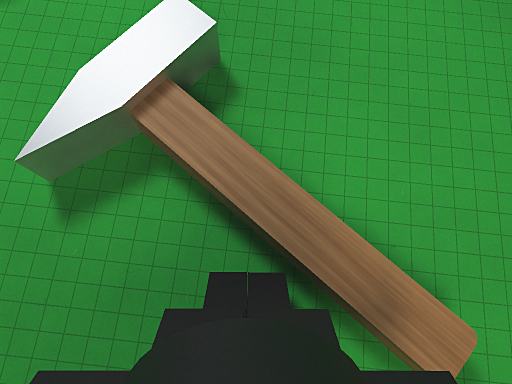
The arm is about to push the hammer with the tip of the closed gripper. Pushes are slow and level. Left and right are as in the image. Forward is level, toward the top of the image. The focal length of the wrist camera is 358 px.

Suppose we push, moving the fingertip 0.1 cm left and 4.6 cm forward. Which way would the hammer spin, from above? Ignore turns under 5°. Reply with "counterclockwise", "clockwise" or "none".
counterclockwise

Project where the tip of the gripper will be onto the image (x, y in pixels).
(244, 169)

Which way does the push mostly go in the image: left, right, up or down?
up

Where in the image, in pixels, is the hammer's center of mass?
(151, 92)

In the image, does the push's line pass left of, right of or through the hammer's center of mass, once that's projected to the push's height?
Right of it

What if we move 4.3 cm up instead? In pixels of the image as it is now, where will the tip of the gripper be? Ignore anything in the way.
(247, 281)

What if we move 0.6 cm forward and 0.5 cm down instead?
(247, 271)

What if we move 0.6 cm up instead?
(247, 286)

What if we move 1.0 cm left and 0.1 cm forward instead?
(220, 282)

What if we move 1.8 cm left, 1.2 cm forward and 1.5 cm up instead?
(195, 248)

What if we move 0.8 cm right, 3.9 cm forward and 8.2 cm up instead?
(293, 51)
